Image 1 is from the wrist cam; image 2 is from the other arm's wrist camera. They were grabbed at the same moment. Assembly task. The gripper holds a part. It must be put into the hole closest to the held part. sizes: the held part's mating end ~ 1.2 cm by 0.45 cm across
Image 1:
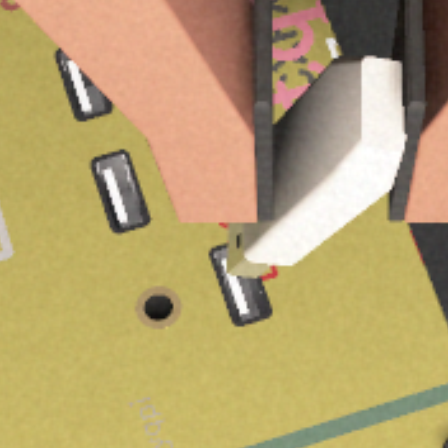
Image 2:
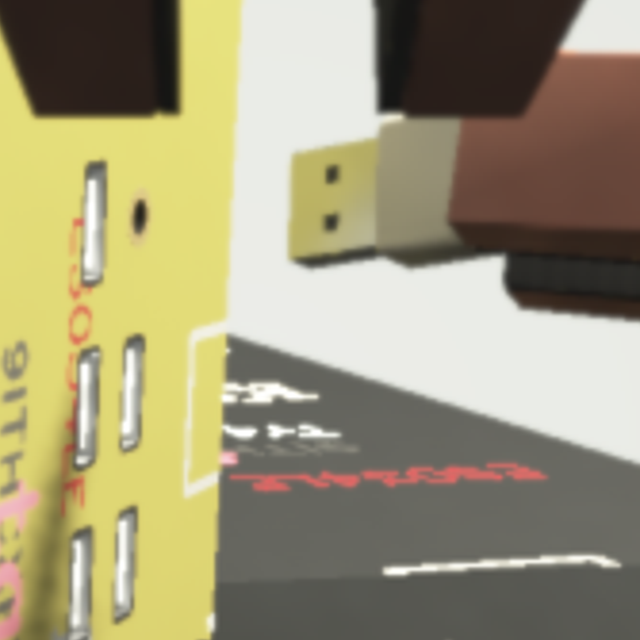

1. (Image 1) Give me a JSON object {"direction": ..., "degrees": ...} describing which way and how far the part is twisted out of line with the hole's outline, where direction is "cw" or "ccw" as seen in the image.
{"direction": "cw", "degrees": 18}

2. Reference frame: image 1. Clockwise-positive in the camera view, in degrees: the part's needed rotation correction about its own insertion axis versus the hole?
-18°

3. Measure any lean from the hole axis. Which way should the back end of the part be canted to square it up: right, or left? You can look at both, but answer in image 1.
It should be canted left.

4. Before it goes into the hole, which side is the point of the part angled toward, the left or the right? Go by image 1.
It's angled toward the left.

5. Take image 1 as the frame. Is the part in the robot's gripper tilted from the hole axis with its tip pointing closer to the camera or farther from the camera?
farther

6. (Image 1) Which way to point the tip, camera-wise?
Toward the camera.

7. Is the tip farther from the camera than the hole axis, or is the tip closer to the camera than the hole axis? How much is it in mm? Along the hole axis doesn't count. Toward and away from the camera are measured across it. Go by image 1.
closer, 2.9 mm

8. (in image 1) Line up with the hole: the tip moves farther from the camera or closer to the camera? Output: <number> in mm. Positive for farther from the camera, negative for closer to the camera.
2.9
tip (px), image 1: [243, 235]
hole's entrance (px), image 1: [240, 282]
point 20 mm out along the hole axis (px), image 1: [236, 227]
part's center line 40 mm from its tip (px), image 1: [349, 136]
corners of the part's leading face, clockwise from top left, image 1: [228, 191], [259, 195], [257, 278], [226, 275]
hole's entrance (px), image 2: [94, 223]
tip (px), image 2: [299, 211]
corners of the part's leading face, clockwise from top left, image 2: [289, 152], [313, 163], [309, 270], [285, 261]
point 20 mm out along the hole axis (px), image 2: [264, 237]
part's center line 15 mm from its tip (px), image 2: [418, 190]
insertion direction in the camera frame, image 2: [-0.94, -0.11, 0.33]
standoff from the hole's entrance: 23.9 mm
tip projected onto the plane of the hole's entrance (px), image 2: [94, 196]
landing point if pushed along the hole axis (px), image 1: [247, 299]
